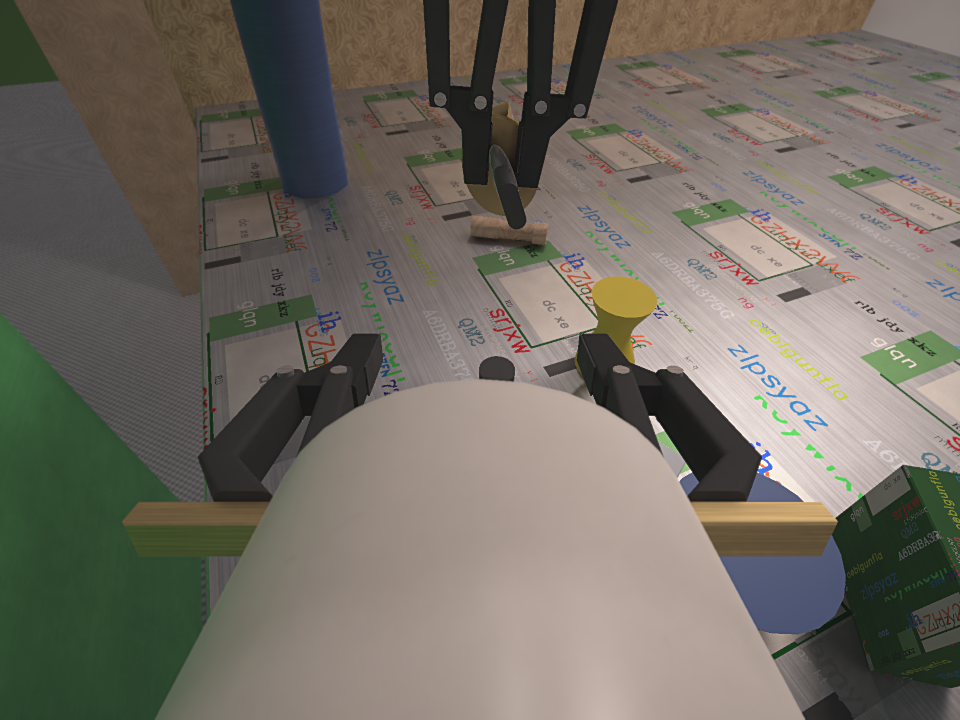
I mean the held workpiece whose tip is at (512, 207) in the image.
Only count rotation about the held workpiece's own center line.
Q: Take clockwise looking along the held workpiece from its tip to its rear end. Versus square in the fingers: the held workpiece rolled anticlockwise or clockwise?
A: Anticlockwise
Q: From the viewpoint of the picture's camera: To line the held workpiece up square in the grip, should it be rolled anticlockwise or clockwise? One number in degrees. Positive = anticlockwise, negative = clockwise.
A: -24
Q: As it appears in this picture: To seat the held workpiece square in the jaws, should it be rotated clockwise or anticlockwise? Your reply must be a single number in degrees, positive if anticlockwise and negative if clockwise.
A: -24
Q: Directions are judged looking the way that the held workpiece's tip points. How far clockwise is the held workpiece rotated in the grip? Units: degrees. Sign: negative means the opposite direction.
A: 24
